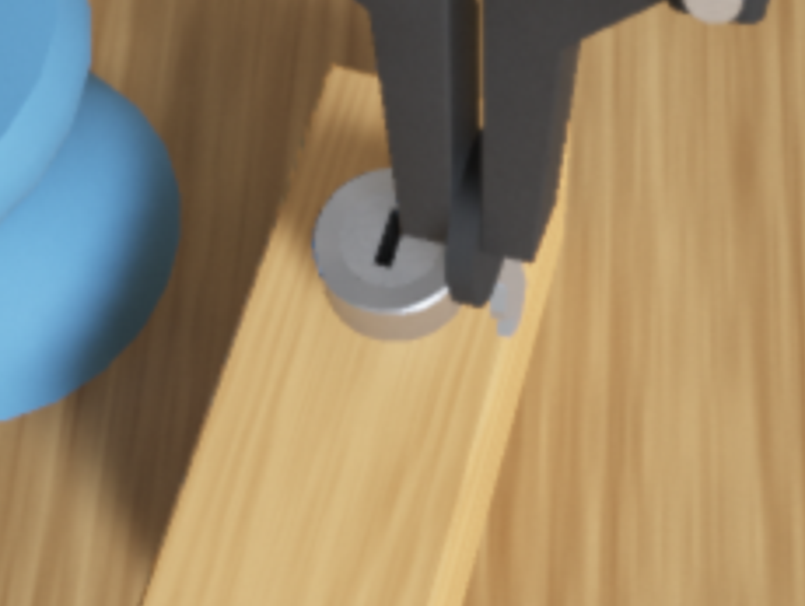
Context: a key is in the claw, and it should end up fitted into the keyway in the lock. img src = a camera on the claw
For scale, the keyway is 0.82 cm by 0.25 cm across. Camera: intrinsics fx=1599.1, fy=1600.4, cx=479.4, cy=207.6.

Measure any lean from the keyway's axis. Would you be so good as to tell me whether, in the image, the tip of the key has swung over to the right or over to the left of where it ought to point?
It has swung 5° over to the right.
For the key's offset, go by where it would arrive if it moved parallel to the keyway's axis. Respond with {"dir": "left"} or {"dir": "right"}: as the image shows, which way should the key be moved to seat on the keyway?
{"dir": "left"}
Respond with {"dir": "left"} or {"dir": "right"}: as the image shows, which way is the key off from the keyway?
{"dir": "right"}
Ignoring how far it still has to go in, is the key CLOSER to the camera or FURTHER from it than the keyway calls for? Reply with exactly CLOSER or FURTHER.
CLOSER
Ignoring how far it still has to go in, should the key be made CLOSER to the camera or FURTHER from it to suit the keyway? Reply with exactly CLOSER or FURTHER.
FURTHER
